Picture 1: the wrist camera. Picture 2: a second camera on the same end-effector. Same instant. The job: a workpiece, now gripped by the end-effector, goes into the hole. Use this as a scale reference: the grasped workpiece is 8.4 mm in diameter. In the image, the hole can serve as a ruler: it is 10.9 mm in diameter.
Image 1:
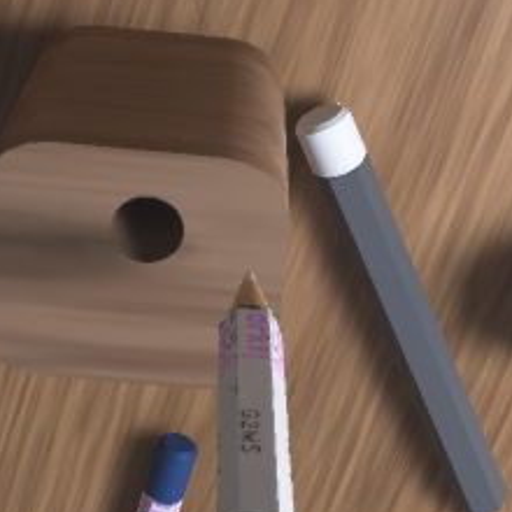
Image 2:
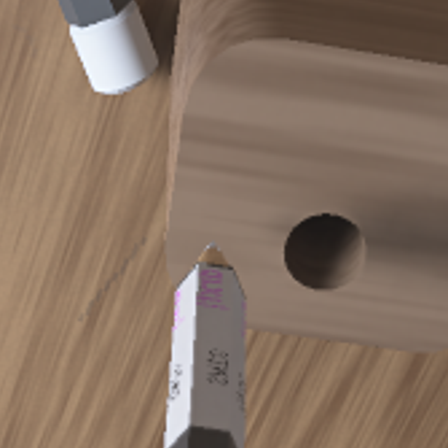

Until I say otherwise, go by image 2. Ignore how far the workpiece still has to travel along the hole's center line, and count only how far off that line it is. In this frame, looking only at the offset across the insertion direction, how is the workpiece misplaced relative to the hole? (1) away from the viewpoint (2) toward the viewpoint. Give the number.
2
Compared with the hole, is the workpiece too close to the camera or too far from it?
Too close
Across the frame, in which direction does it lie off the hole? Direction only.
left
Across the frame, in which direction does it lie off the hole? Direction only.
left
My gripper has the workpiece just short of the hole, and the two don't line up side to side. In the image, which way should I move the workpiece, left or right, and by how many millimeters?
Right, 14.3 mm
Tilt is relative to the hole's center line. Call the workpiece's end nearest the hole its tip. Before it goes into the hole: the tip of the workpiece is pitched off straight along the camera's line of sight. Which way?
Away from the lens
